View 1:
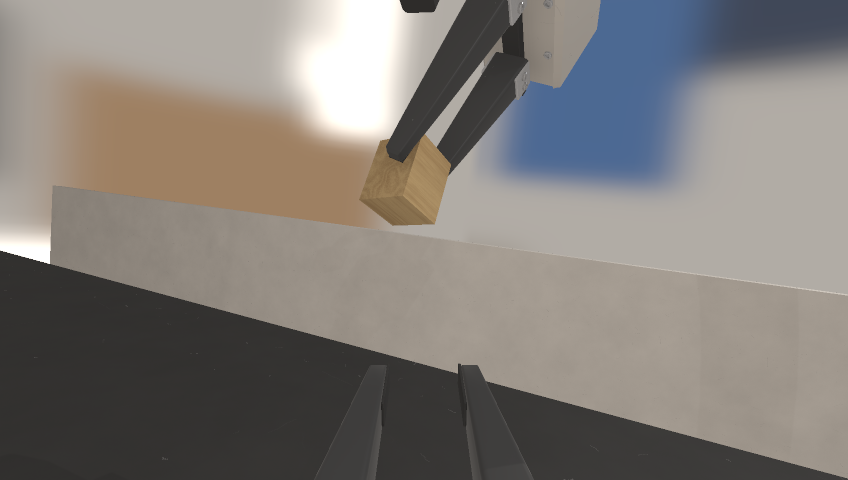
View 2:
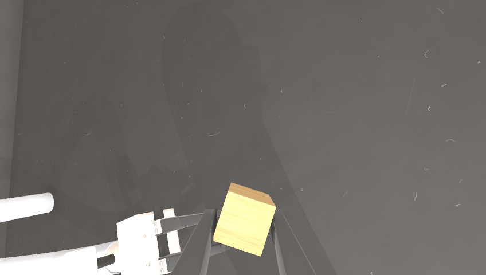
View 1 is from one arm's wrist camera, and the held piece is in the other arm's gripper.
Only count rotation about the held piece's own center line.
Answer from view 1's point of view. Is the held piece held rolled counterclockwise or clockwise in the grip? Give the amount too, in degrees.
18.0° counterclockwise
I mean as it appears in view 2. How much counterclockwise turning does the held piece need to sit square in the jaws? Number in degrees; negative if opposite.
18.0
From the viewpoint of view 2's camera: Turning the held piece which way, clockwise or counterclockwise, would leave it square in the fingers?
Counterclockwise
